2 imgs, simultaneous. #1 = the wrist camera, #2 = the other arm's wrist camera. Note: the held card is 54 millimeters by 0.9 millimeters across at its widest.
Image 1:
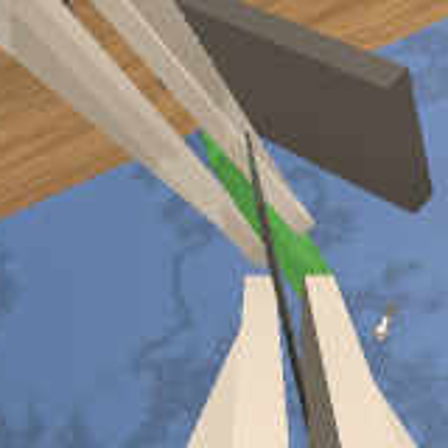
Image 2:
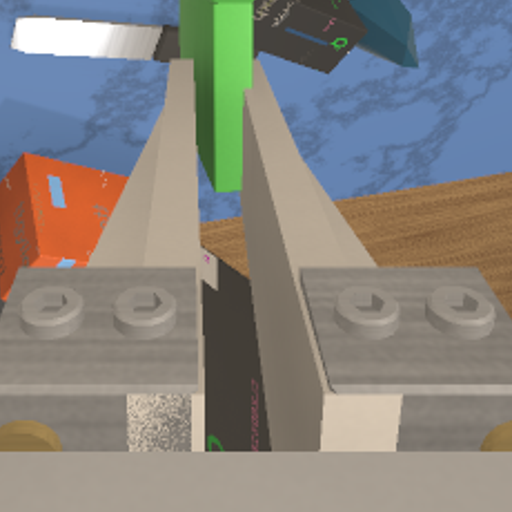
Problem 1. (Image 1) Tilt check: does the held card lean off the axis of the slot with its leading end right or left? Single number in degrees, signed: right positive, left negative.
+1

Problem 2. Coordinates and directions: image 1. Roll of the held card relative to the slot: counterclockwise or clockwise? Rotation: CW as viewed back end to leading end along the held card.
Clockwise

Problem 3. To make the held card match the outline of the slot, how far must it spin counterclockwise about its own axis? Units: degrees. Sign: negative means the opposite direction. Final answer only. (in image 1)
+21

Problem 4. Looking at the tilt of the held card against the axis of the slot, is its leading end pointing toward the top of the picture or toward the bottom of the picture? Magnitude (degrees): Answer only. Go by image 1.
Down, 1°

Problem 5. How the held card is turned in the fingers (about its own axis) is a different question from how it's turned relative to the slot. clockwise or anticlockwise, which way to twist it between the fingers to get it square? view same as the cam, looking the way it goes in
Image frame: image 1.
clockwise

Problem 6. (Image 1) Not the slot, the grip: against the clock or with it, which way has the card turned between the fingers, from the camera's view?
against

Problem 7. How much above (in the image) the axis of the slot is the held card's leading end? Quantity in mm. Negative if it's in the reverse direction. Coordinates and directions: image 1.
+7.9

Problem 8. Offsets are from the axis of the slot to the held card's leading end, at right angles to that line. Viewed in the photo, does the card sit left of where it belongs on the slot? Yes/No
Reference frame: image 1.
Yes
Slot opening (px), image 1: (282, 249)
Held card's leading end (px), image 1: (271, 243)
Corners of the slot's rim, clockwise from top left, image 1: (221, 165), (228, 160), (340, 327), (333, 332)
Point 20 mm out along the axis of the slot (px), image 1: (289, 270)
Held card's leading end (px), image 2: (219, 258)
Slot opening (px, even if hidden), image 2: (210, 147)
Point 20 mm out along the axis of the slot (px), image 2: (211, 229)
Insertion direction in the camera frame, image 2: [-0.01, -0.98, -0.21]
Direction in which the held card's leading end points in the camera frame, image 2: [-0.01, -0.98, -0.18]
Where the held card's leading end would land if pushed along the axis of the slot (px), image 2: (218, 159)
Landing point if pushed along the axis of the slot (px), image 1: (265, 220)

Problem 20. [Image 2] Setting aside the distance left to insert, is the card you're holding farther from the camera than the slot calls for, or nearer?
Nearer
